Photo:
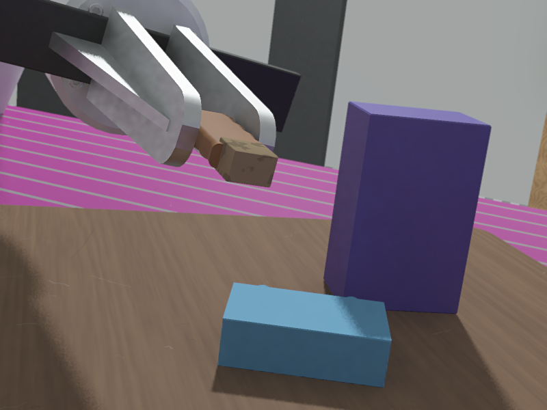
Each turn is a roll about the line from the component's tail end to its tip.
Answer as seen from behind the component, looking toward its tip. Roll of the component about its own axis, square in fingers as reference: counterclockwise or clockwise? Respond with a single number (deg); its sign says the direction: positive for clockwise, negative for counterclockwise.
4
